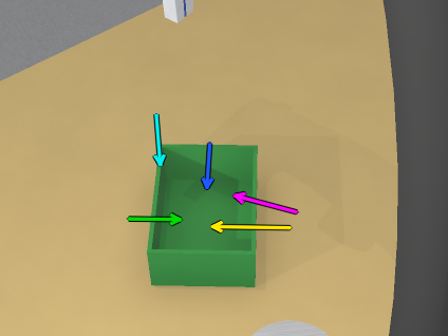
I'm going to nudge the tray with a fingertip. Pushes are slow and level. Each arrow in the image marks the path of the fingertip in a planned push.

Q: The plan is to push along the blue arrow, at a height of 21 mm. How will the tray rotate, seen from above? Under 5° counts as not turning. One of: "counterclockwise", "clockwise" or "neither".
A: neither
